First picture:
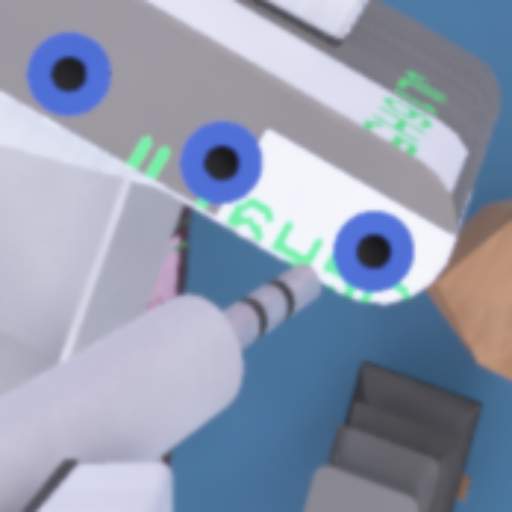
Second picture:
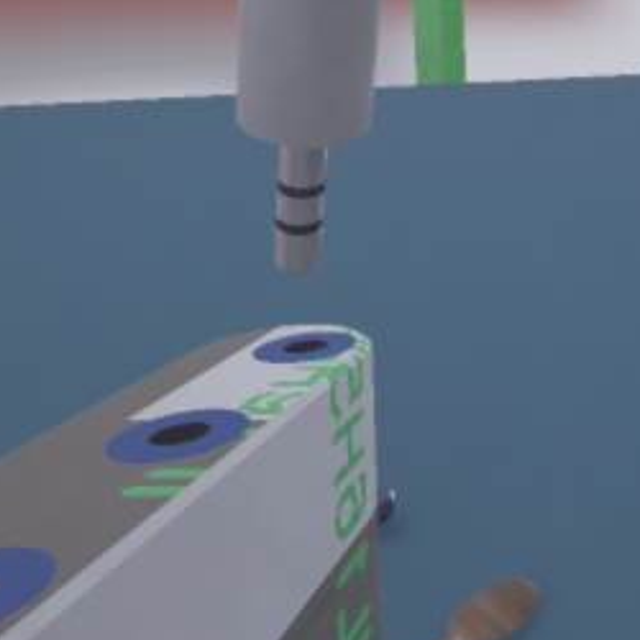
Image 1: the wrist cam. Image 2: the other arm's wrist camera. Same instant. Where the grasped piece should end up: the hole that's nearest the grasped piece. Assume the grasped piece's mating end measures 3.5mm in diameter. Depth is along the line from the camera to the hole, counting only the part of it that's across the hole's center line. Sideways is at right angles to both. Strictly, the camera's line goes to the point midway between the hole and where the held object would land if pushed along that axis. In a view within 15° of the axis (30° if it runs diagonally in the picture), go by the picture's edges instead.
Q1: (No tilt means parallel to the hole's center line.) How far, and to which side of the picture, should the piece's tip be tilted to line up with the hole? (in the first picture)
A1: 19° to the left

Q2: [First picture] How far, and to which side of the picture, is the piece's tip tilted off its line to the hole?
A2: 19° to the right

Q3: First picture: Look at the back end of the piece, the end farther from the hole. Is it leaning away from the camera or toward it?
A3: Away

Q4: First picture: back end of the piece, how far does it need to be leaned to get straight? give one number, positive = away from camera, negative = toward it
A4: -15°

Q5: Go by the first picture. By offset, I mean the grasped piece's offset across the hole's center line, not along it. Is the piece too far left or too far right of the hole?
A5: left
